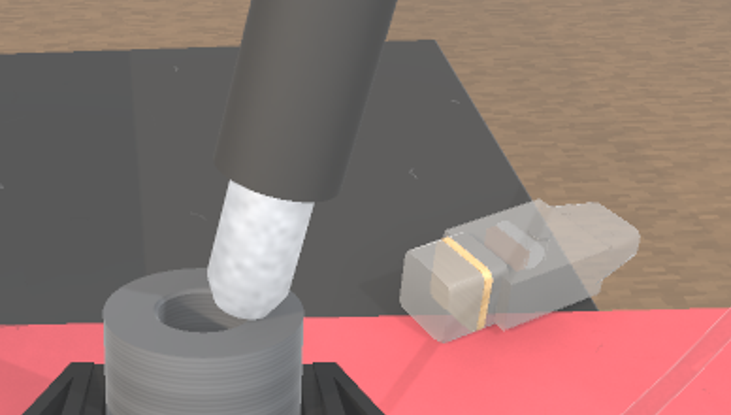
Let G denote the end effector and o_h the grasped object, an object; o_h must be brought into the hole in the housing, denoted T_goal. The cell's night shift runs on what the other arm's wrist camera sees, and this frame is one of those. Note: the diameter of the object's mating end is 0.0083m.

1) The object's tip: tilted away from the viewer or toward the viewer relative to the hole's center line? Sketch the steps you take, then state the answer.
If it were straight, the object would be seen about 64° from end-on
It's seen about 61° from end-on
Its back end leans 64 - 61 = 3° toward the viewer, so its tip points away from the viewer
Answer: away
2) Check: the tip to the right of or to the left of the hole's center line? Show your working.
Tip at [241, 303], hole at [203, 309]
Gap along the axis ≈ 0.8 mm
Pushed straight in, it lands at [241, 310]
Its miss has a component of 38.3 px to the right
Scale that way ≈ 10.0 px/mm
Offset = 38.3 / 10.0 = 3.8 mm
Answer: right
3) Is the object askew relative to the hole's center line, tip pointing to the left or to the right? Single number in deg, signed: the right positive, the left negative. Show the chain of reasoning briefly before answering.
Tip at [241, 303]
20 mm back along its center line: [291, 120]
If it were straight, that would be at [244, 110]
The difference has a component of 46.5 px to the right
At about 10.74 px/mm, that's 46.5 / 10.74 = 4.3 mm
Its back end leans asin(4.3 / 20) = 12° that way, so its tip points to the left
Answer: -12
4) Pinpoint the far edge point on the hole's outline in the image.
[204, 289]
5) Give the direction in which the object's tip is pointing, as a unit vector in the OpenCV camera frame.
[-0.22, 0.89, 0.39]
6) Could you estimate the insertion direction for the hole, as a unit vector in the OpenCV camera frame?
[0.00, 0.94, 0.33]
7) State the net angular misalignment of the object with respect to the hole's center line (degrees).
13°
